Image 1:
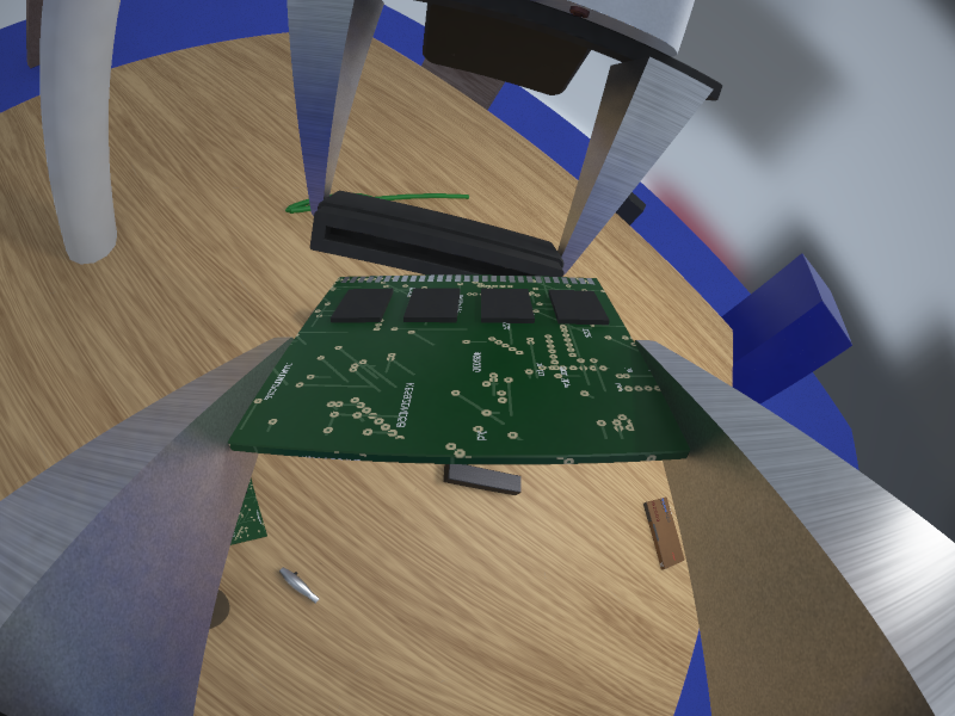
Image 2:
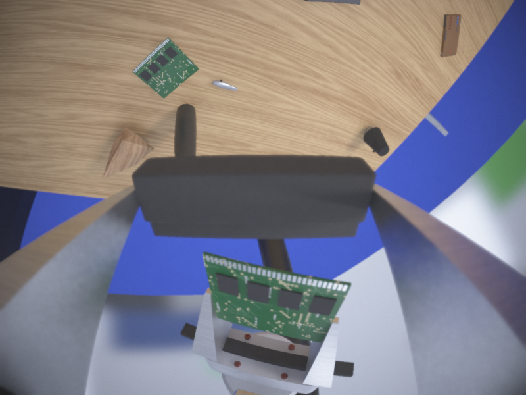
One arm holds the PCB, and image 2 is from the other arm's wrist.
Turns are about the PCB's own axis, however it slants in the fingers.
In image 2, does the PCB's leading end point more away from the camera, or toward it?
Toward
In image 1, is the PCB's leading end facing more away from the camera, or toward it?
Away
